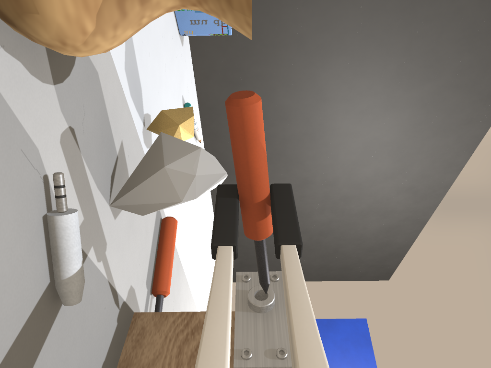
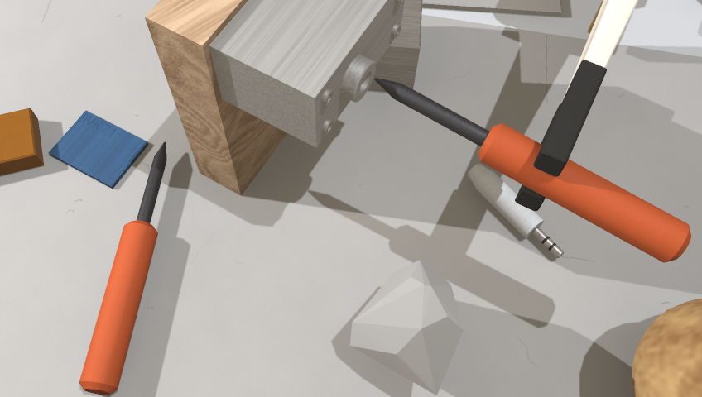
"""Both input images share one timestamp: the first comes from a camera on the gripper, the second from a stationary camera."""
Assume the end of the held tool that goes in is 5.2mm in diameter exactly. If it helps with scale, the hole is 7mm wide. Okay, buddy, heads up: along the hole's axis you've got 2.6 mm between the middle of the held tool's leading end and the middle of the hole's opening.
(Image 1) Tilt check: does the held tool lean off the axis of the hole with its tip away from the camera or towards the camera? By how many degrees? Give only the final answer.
0°
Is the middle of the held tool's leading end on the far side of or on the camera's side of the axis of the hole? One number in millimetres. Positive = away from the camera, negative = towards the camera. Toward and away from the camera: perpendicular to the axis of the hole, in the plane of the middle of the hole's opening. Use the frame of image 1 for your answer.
-1.0
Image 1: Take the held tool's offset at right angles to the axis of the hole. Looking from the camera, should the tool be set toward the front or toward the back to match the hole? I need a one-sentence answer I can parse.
It should be set toward the back.
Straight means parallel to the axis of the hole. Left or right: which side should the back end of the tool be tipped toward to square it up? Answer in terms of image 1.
Right
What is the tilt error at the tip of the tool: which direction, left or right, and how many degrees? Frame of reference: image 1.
Right, 5°
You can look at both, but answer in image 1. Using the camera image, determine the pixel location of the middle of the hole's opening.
(261, 295)
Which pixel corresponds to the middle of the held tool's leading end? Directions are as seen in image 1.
(266, 293)
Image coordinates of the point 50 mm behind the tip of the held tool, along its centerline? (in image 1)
(256, 210)
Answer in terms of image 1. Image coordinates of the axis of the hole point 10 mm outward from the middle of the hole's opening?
(261, 280)
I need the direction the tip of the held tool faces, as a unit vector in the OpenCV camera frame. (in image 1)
[0.11, 0.85, 0.52]
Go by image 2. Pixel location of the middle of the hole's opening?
(365, 82)
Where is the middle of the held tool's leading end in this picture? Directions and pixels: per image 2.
(375, 78)
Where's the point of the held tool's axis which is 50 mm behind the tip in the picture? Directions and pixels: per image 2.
(523, 160)
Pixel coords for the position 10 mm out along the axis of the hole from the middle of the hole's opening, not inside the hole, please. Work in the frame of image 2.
(394, 96)
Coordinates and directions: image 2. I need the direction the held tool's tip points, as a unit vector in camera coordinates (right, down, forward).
[-0.86, -0.50, 0.12]
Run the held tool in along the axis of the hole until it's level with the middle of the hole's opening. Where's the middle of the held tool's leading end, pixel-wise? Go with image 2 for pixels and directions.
(367, 75)
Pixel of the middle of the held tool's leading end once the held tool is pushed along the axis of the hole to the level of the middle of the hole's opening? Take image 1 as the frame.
(266, 296)
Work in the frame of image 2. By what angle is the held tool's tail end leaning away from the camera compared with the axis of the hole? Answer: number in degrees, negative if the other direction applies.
5
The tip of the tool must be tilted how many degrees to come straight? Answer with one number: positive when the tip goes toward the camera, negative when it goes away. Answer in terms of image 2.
-5°
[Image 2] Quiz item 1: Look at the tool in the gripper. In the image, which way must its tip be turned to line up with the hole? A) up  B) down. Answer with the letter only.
B
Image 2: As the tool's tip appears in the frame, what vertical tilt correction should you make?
Tip tilted down
